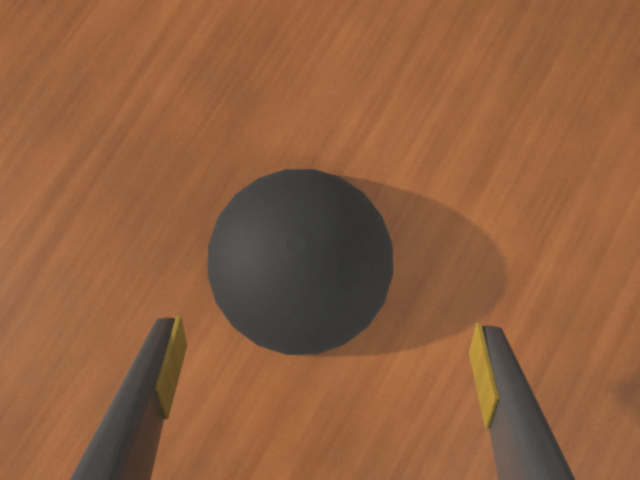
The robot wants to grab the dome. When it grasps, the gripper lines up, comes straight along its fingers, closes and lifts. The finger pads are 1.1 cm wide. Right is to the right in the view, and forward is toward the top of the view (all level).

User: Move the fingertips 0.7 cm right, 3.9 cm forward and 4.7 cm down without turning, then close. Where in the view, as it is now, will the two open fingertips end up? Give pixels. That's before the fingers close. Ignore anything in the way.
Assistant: [243, 216] and [454, 221]

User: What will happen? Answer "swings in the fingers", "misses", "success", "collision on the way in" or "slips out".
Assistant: collision on the way in
